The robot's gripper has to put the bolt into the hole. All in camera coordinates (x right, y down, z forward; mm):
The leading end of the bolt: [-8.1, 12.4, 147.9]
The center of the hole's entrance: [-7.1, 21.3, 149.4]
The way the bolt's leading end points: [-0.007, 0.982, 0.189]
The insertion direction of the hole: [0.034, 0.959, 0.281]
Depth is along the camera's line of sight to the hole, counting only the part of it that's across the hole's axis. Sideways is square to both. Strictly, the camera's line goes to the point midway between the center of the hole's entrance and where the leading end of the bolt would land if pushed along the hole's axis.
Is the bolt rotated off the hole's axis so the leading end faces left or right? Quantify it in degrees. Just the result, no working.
3° left
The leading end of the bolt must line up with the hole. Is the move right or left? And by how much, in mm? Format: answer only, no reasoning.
1 mm right
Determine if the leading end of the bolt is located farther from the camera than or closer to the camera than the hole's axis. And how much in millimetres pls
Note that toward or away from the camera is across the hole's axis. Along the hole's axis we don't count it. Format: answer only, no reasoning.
1 mm farther
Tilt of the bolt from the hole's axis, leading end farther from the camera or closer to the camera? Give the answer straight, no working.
closer
